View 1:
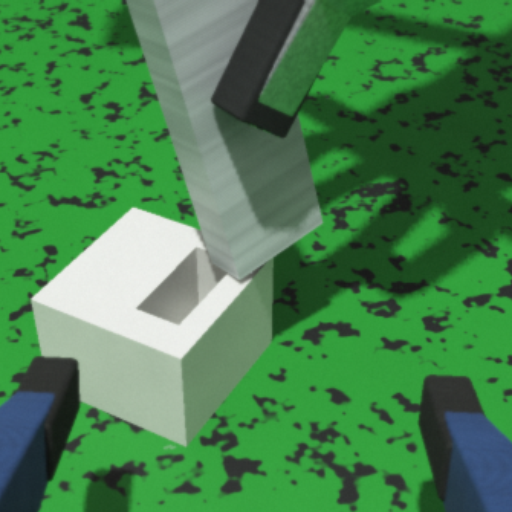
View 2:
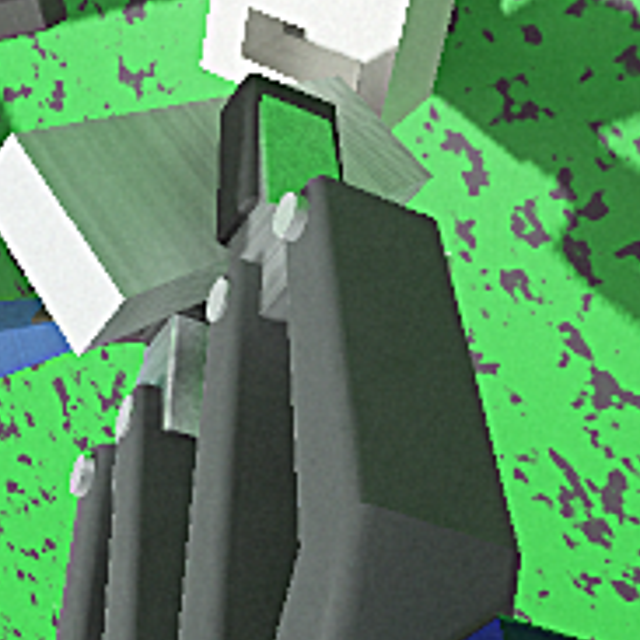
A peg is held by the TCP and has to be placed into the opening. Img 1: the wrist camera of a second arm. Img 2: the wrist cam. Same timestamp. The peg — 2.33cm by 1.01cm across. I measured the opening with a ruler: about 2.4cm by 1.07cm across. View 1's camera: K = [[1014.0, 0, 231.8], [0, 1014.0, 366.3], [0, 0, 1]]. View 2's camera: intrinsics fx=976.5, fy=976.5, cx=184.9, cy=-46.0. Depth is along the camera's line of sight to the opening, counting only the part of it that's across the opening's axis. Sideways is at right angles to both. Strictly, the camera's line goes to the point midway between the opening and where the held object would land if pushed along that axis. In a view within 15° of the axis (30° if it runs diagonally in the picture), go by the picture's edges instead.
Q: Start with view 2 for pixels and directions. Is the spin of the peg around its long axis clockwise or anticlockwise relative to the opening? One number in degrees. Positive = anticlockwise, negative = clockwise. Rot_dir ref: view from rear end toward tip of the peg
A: -22.3

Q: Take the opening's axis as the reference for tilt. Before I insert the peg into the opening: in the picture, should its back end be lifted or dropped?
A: Dropped

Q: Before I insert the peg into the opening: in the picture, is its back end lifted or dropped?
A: Lifted

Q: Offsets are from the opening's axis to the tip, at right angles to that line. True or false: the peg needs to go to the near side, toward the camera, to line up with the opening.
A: False

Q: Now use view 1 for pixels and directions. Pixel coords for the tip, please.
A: (267, 242)

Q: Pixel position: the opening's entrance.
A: (188, 284)

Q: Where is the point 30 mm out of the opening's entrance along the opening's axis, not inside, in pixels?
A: (181, 160)

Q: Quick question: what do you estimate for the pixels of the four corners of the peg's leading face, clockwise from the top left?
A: (211, 262), (293, 207), (323, 223), (239, 280)

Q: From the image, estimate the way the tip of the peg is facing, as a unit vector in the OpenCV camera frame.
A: [0.24, 0.71, 0.66]

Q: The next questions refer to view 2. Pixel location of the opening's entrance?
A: (298, 54)

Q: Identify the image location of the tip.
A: (367, 143)

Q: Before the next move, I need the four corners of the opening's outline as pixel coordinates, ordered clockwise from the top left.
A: (247, 5), (363, 51), (352, 105), (239, 56)

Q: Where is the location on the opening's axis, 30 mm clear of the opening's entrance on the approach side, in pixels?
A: (204, 111)

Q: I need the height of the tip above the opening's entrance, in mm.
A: 2.9

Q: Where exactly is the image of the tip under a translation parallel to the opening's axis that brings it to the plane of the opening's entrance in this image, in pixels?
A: (374, 137)

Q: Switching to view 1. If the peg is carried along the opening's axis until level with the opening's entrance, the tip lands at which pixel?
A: (267, 253)
